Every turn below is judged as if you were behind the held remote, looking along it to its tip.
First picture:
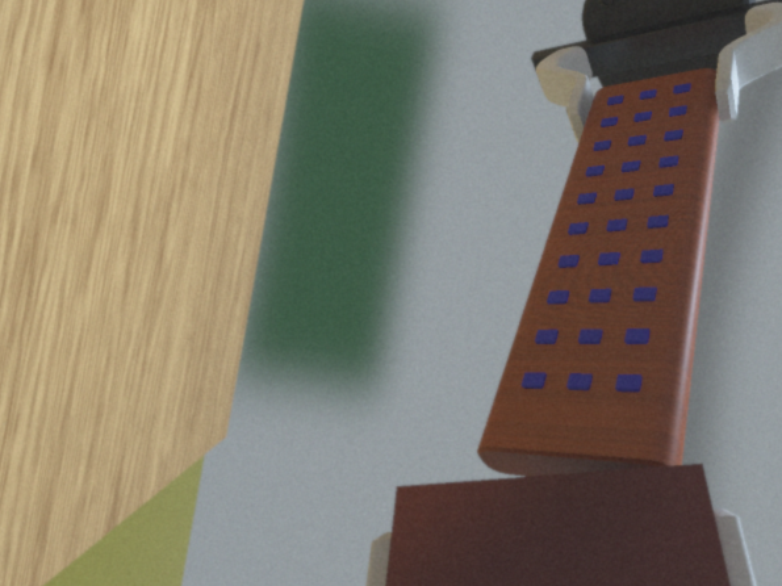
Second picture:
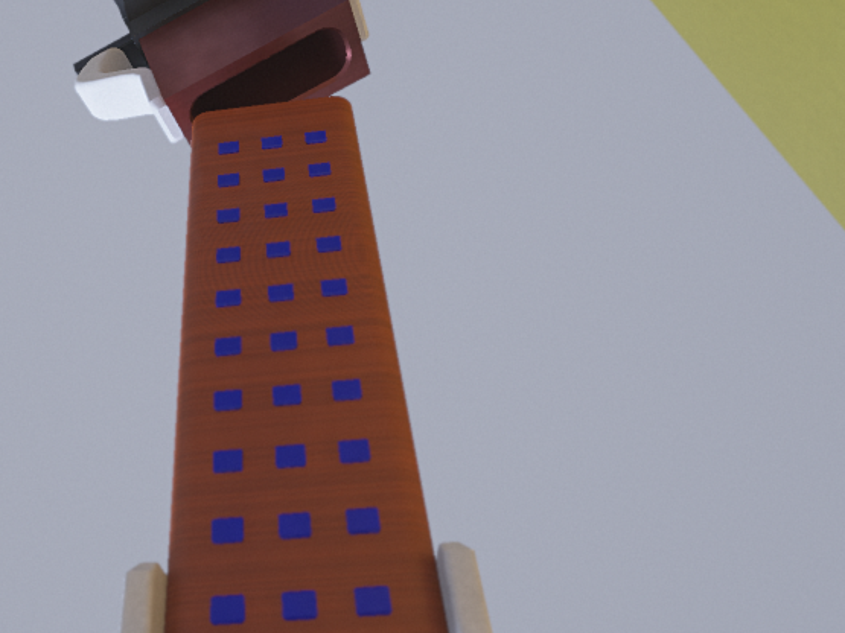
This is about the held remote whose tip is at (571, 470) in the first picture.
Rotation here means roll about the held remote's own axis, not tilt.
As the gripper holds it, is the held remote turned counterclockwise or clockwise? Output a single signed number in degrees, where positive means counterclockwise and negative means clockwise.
0
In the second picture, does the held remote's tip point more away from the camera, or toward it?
Away
